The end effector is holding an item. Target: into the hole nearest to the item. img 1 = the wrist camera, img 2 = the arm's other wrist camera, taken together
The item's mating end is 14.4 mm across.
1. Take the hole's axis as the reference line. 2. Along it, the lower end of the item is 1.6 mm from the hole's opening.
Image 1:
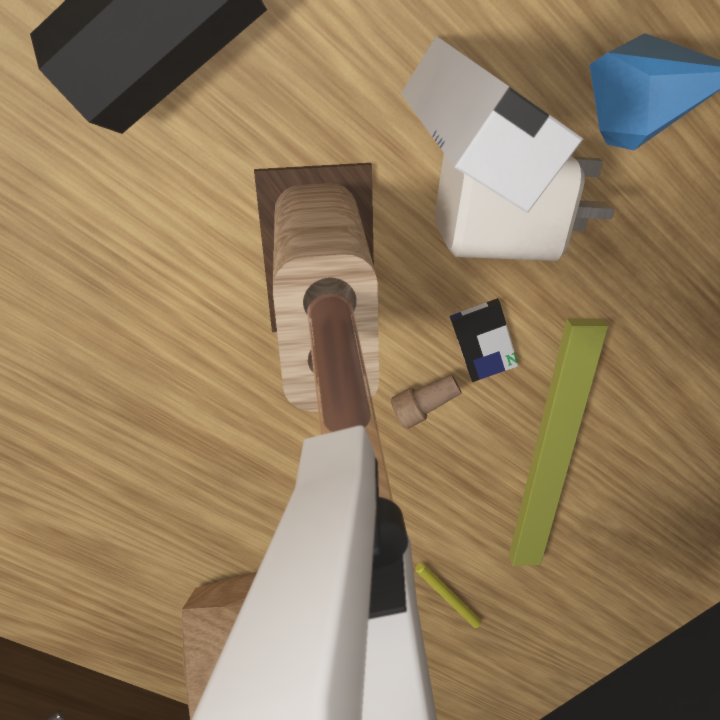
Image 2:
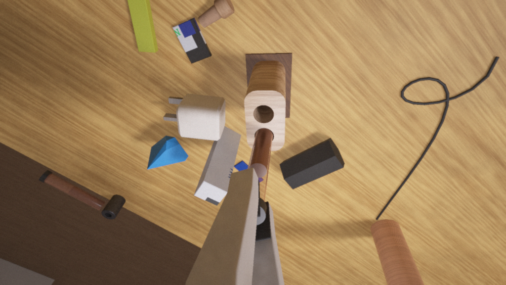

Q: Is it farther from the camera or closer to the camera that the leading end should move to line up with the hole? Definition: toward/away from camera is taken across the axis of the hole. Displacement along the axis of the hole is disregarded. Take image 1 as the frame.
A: Closer
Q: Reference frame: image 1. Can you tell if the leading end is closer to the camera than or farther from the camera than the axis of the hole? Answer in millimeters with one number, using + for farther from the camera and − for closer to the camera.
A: 2.2
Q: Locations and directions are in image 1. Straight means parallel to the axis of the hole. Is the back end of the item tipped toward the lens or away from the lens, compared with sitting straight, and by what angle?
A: Away from the lens, 5°
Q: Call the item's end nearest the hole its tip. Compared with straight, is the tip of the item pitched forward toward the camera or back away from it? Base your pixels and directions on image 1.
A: The tip is pitched forward toward the camera.
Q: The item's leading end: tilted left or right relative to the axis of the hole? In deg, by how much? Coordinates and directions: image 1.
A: Left, 1°
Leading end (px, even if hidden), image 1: (329, 310)
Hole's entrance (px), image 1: (329, 302)
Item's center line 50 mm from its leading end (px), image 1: (347, 417)
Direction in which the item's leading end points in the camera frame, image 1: [-0.12, -0.60, 0.79]
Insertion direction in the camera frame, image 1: [-0.10, -0.53, 0.84]
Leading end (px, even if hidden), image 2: (264, 135)
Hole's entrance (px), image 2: (264, 136)
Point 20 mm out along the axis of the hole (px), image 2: (262, 150)
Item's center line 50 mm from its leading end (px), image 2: (257, 170)
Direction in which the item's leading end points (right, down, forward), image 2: [0.12, -0.50, 0.85]
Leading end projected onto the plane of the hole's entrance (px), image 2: (264, 134)
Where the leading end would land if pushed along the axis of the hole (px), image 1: (329, 308)
